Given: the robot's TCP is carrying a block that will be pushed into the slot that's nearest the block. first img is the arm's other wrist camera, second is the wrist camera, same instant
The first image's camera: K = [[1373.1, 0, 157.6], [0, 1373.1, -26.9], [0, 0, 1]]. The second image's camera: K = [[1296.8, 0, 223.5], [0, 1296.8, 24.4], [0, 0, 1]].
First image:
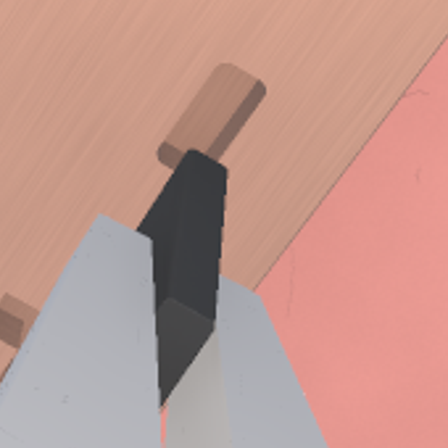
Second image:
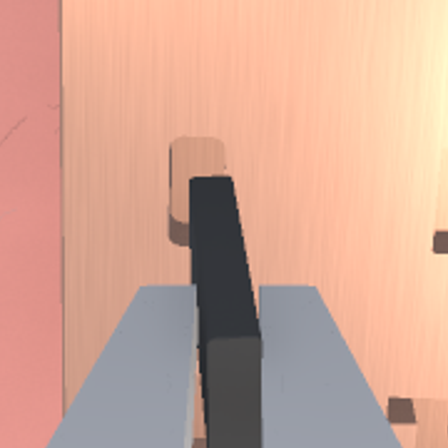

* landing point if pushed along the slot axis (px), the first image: [178, 138]
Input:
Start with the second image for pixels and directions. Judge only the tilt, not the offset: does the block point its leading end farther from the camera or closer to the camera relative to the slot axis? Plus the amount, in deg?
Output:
0°
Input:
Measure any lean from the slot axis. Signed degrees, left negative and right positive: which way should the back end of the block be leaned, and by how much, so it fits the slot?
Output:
-5°
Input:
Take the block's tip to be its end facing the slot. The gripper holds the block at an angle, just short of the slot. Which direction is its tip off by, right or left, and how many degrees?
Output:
Left, 5 degrees
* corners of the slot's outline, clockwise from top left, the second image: [170, 135], [225, 137], [221, 247], [167, 245]
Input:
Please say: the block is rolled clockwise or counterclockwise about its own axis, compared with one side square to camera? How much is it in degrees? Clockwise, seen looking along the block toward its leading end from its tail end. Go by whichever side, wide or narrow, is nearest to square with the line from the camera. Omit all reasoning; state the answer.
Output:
clockwise, 6°
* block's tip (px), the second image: [211, 229]
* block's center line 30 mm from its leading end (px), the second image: [229, 361]
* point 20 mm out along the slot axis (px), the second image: [191, 260]
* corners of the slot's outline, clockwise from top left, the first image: [222, 57], [271, 87], [200, 185], [151, 157]
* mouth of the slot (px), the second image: [196, 192]
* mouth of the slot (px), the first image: [210, 122]
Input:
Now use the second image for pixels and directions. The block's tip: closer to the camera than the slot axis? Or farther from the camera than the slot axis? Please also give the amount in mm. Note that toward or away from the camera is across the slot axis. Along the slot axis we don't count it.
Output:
closer, 4.5 mm
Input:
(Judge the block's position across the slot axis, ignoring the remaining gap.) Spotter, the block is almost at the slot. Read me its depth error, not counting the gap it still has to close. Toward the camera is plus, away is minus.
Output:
+4.5 mm
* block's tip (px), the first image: [178, 206]
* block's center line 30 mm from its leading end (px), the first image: [158, 332]
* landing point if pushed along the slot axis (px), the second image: [214, 165]
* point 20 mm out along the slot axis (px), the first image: [214, 192]
